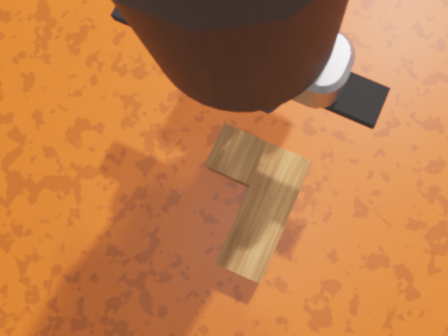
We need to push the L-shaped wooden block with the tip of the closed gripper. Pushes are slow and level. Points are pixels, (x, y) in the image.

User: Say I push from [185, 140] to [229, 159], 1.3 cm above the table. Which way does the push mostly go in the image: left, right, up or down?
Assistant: right

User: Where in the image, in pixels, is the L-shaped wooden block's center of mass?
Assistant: [257, 196]

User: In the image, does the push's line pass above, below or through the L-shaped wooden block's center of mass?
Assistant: Above it

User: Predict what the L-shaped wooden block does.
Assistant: It slides, and turns clockwise by about 10° (seen from above).
